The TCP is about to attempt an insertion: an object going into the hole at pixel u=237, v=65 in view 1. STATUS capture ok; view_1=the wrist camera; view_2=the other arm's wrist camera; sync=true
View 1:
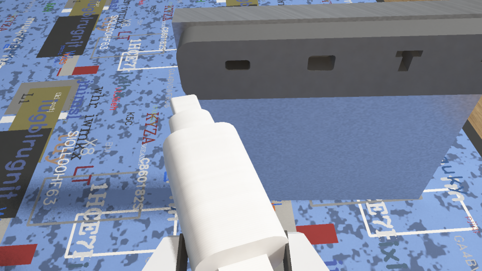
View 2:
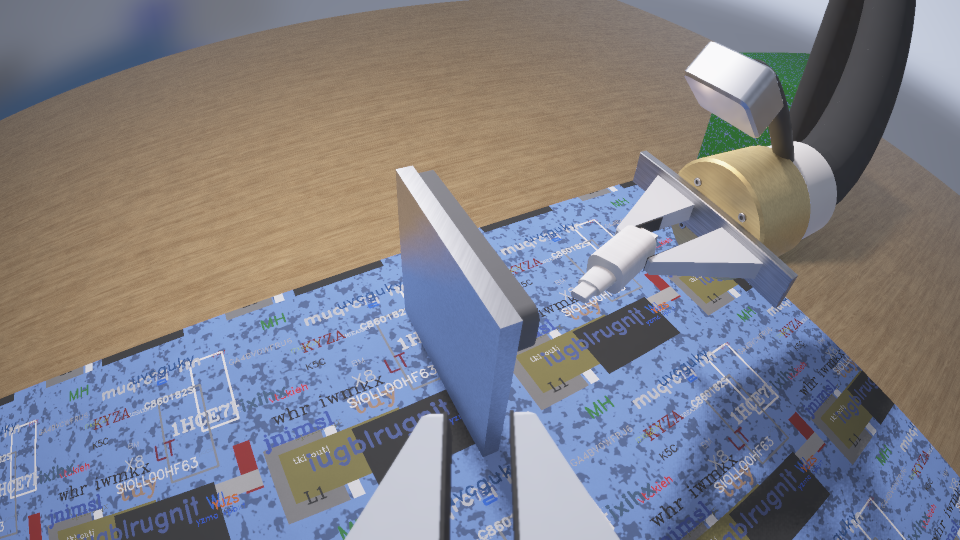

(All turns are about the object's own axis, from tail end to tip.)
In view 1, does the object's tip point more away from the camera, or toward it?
Away

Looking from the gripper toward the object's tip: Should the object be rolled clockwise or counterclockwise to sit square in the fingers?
Counterclockwise
